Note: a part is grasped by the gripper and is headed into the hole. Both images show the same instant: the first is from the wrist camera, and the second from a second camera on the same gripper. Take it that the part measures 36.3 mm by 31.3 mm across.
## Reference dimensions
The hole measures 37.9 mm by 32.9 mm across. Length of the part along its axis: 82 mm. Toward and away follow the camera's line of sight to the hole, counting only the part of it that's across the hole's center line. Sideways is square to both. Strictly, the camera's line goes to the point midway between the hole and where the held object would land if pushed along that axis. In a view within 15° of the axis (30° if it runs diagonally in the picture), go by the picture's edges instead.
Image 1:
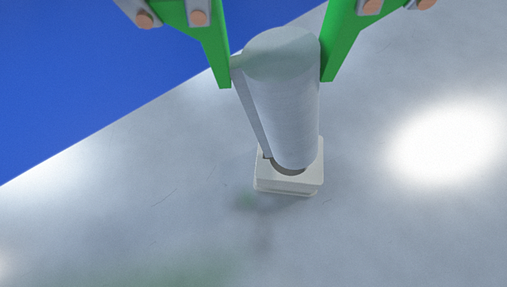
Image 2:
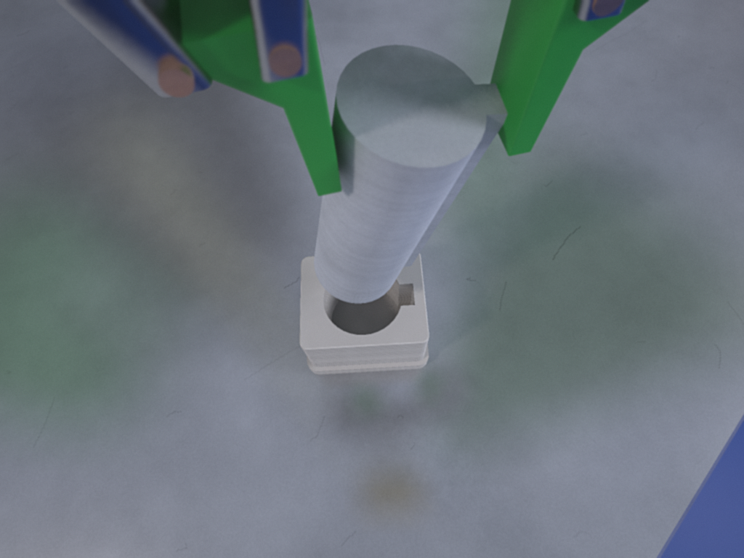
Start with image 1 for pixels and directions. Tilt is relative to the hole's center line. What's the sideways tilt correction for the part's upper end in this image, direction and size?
Right, 13°

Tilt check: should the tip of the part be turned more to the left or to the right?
left

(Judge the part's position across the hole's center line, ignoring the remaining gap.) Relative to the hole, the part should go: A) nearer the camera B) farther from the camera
B

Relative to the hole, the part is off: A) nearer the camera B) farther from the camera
A

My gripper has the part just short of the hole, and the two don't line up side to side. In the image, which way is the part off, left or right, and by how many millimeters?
Right, 1.6 mm

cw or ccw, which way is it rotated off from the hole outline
ccw

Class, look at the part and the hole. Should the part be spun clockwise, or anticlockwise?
clockwise
